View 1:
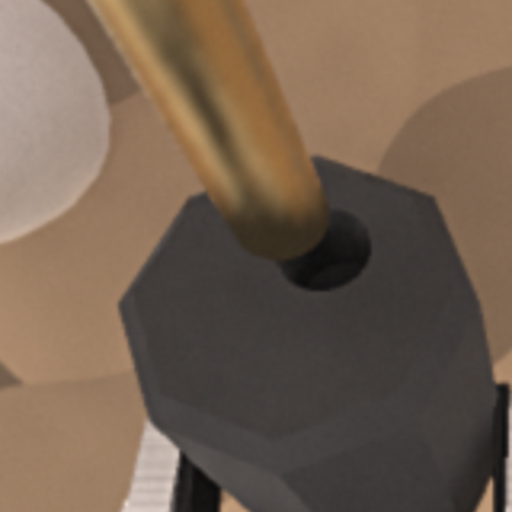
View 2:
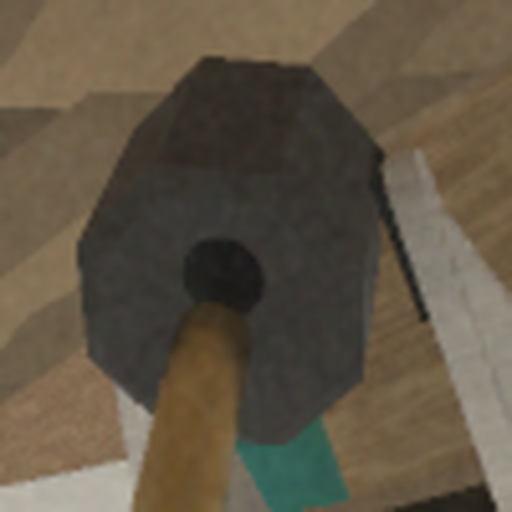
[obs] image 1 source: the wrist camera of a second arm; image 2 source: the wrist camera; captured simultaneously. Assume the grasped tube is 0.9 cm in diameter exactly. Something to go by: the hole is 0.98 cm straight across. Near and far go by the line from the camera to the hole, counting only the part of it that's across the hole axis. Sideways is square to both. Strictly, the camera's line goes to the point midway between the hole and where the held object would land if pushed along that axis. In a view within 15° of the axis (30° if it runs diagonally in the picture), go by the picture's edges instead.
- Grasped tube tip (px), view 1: (280, 216)
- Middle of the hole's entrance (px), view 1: (323, 249)
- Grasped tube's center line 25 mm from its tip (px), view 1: (174, 9)
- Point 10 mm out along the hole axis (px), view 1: (296, 188)
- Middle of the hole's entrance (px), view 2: (223, 278)
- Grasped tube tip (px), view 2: (213, 339)
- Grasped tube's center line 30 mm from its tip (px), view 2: (184, 480)
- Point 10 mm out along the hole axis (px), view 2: (212, 314)
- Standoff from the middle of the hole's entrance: 10 mm
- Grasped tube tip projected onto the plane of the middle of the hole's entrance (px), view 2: (224, 303)
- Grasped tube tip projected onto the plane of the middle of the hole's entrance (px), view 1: (309, 273)
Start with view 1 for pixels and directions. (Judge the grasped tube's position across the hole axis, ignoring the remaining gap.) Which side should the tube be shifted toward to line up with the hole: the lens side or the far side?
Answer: the far side
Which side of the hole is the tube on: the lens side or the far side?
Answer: the lens side
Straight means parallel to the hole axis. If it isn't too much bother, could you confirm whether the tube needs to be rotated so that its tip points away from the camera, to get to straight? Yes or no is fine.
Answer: No
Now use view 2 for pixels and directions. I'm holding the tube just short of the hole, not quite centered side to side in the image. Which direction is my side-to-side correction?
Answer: Leftward.
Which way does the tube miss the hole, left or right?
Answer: right
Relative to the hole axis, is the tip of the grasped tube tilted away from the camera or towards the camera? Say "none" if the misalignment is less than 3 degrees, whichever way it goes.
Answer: none
